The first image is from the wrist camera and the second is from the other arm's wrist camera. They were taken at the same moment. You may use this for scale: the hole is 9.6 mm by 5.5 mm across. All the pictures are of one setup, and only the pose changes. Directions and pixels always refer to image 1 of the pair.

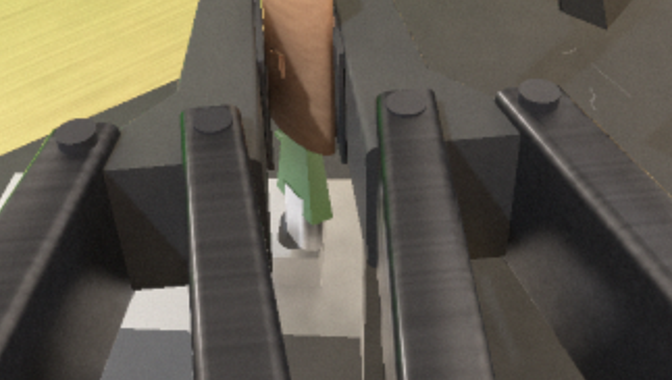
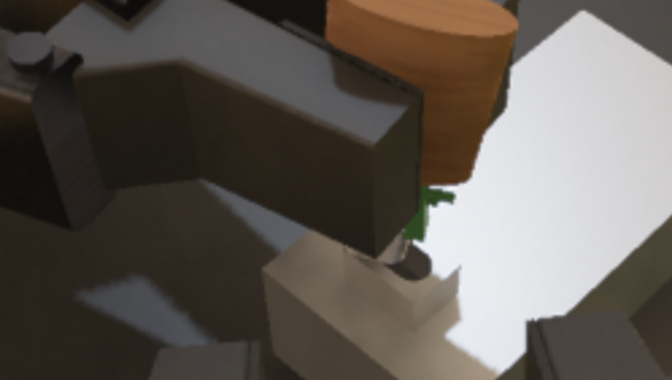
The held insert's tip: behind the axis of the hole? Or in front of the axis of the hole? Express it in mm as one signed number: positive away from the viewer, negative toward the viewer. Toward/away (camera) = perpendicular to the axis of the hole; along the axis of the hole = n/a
-3
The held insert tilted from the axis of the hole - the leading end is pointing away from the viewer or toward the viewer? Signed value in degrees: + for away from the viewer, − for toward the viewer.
-9
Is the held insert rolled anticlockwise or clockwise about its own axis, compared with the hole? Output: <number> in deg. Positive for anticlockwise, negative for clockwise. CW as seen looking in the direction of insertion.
33
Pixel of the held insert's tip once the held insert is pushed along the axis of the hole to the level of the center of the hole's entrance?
x=305, y=241

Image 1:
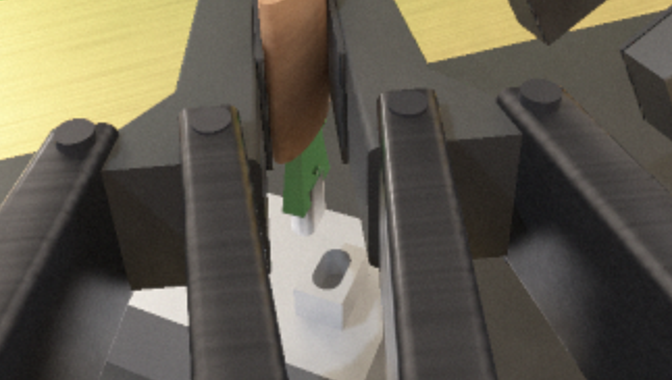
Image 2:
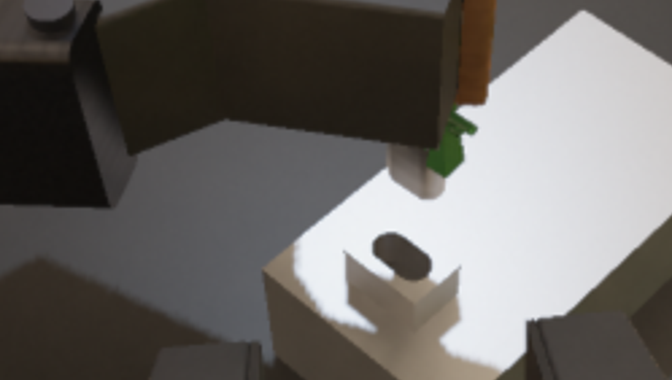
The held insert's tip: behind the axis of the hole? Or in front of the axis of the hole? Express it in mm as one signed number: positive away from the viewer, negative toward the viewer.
1
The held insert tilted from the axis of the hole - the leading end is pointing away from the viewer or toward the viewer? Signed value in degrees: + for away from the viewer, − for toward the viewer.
0
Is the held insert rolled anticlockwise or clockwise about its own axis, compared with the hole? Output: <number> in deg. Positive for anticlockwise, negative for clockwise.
3
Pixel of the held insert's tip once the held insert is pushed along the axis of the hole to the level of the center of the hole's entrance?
x=311, y=266
